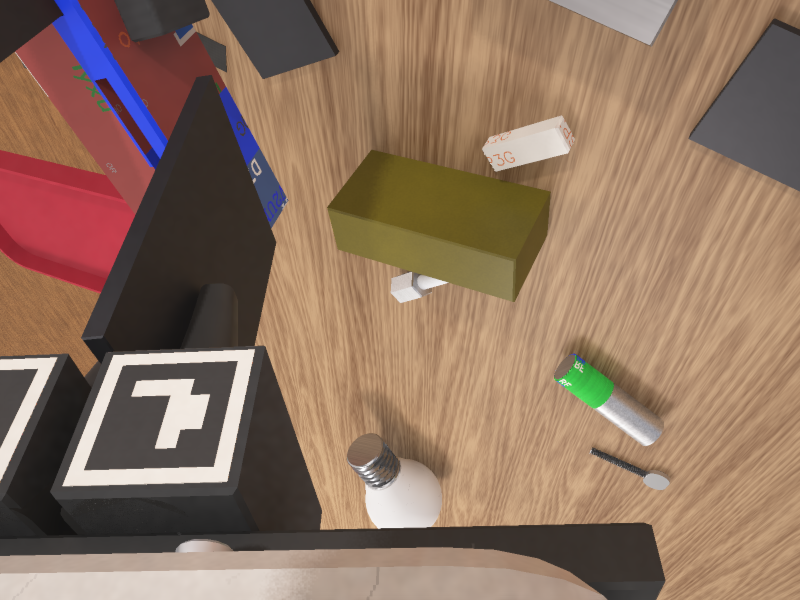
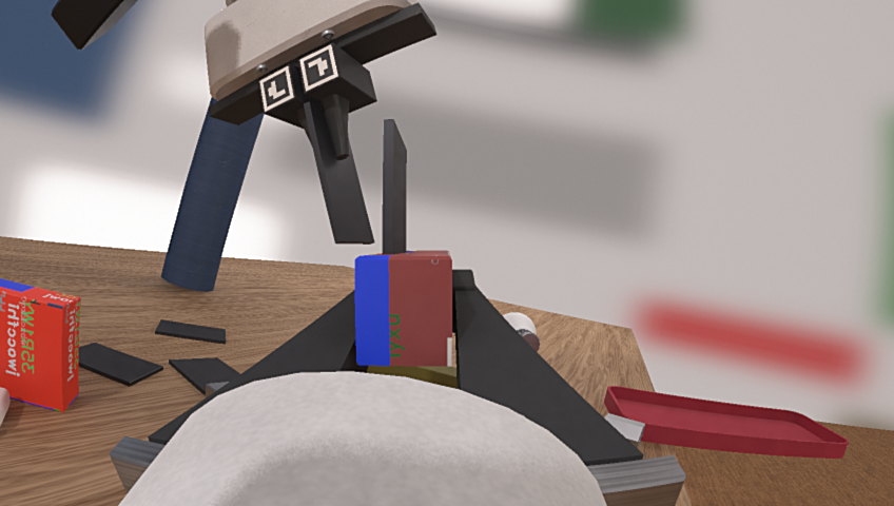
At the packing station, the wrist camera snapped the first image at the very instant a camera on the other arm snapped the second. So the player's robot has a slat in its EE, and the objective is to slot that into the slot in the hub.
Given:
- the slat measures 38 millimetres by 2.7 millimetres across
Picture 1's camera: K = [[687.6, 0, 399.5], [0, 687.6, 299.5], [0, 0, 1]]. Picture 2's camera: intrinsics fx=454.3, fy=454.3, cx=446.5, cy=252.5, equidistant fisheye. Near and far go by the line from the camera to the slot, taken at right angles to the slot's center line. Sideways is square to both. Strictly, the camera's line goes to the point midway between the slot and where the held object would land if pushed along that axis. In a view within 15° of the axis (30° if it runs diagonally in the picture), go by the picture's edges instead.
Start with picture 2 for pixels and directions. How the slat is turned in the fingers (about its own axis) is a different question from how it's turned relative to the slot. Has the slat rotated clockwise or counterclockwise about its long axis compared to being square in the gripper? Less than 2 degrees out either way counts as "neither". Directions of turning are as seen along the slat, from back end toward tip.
Counterclockwise
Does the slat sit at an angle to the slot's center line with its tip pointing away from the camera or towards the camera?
Towards
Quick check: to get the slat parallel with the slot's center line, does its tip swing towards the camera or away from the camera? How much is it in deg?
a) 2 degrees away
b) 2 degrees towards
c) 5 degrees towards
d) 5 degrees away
d
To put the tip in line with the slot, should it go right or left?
Right
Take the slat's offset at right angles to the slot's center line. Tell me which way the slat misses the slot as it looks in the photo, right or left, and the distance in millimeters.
Left, 21.7 millimeters
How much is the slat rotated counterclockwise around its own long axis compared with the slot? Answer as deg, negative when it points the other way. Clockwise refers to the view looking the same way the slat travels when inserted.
-10
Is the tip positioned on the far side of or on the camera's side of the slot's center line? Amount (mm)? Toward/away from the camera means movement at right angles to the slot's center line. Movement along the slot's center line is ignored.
Far side, 4.6 mm
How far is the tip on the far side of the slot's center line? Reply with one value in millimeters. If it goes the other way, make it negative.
4.6
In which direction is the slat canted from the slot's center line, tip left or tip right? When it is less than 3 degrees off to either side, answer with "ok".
Right
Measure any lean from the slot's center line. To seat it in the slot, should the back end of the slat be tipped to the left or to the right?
right
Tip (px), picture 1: x=240, y=167
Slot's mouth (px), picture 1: x=157, y=163
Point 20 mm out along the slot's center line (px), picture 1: x=102, y=227
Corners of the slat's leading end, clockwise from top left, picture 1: x=196, y=76, x=211, y=74, x=276, y=241, x=264, y=243
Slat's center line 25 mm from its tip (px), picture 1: x=213, y=257
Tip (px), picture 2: x=357, y=243
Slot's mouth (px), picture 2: x=409, y=251
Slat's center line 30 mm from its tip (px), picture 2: x=340, y=175
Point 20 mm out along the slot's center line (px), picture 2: x=409, y=201
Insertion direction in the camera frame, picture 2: [0.00, 1.00, 0.02]
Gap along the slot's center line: 3.2 mm
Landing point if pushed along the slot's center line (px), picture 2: x=357, y=251
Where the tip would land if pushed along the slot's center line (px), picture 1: x=247, y=157
